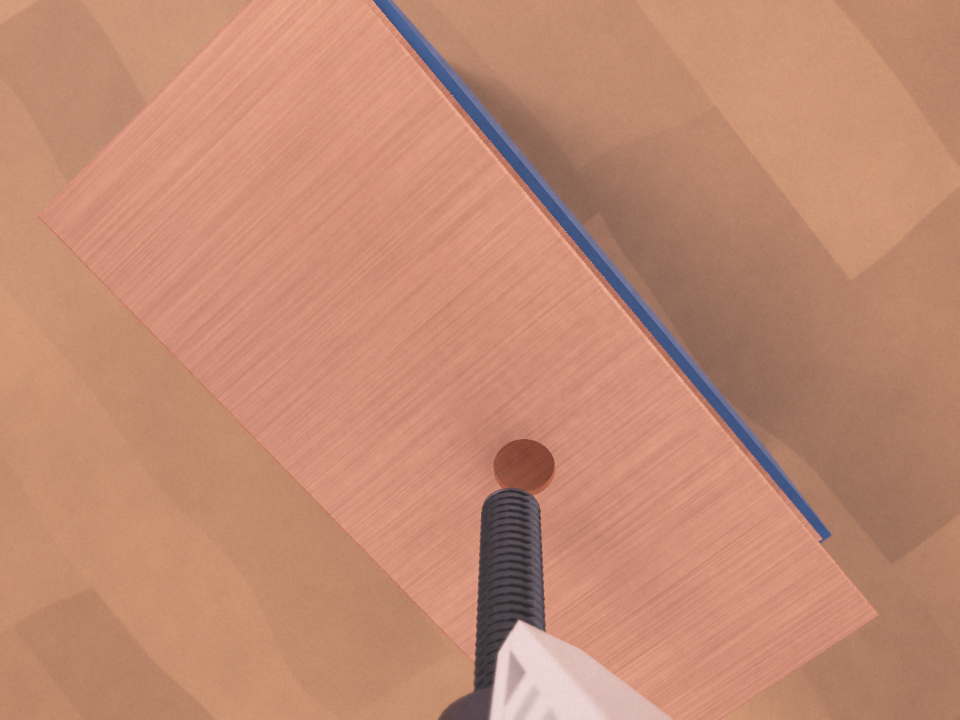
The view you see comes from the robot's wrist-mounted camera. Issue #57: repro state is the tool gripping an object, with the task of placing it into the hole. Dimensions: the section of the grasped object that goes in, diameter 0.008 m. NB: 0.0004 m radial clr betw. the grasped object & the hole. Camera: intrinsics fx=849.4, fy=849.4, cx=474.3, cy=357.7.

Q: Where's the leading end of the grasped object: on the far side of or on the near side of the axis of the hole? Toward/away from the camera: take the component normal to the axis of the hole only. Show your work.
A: Tip at [510, 509], hole at [524, 468]
Gap along the axis ≈ 7.9 mm
Pushed straight in, it lands at [510, 485]
Its miss has a component of 16.8 px to the far side
Scale that way ≈ 6.55 px/mm
Offset = 16.8 / 6.55 = 2.6 mm
=> far side
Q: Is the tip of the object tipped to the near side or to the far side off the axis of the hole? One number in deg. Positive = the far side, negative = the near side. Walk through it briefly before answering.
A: Tip at [510, 509]
20 mm back along its center line: [511, 626]
If it were straight, that would be at [510, 588]
The difference has a component of 40.8 px to the far side
At about 7.94 px/mm, that's 40.8 / 7.94 = 5.1 mm
Its rear end leans asin(5.1 / 20) = 15° that way, so its tip points to the near side
=> -15
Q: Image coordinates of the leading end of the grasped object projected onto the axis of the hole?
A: [525, 491]
